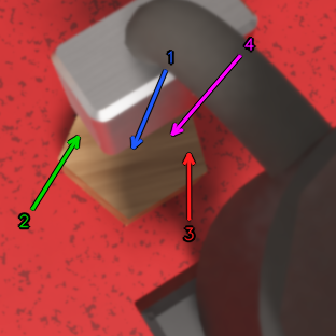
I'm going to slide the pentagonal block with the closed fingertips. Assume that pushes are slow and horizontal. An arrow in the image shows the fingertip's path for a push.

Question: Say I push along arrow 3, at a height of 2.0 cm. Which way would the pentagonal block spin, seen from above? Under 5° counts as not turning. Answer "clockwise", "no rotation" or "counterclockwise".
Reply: counterclockwise
